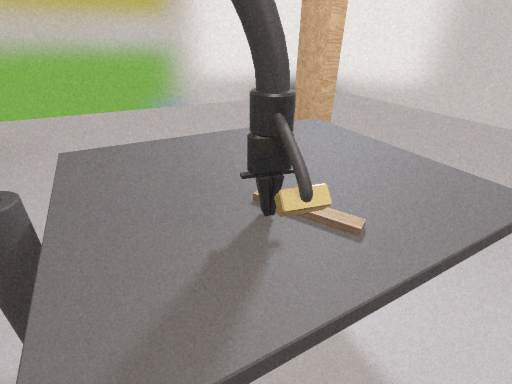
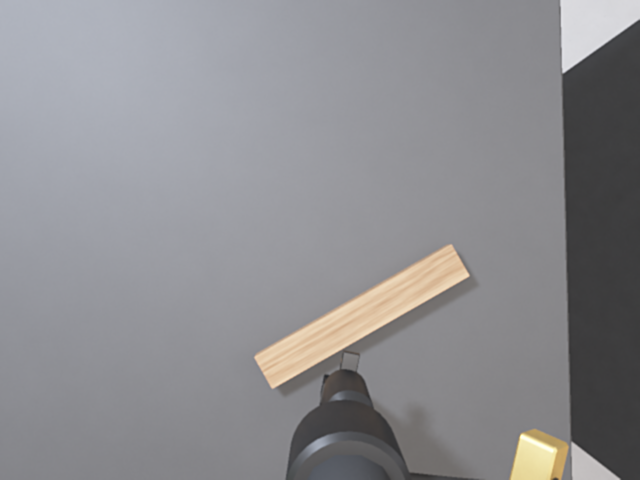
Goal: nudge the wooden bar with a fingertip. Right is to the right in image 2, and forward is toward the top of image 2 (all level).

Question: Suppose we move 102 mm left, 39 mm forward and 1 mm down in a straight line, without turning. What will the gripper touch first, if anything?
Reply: The wooden bar
